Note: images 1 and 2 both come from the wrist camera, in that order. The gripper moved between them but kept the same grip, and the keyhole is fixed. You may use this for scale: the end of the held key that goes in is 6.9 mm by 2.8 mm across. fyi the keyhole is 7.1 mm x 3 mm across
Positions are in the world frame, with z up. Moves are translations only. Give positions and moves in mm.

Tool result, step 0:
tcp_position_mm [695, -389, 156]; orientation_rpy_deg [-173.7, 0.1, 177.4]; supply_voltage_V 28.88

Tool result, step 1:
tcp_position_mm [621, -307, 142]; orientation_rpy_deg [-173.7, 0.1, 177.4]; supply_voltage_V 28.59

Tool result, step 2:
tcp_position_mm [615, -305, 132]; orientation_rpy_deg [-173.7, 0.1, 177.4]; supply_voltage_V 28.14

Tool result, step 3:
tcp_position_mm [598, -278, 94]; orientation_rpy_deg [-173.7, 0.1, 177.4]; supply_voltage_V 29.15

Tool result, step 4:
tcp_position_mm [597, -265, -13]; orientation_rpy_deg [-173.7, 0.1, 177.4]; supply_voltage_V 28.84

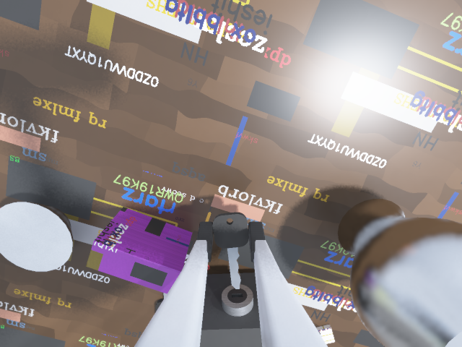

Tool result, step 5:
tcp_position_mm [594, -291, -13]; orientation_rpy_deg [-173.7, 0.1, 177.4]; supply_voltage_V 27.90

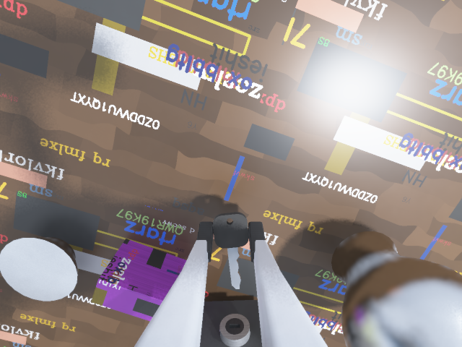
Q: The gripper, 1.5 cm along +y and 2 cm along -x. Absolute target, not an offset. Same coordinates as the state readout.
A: [574, -276, -13]

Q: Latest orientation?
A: [-173.7, 0.1, 177.4]
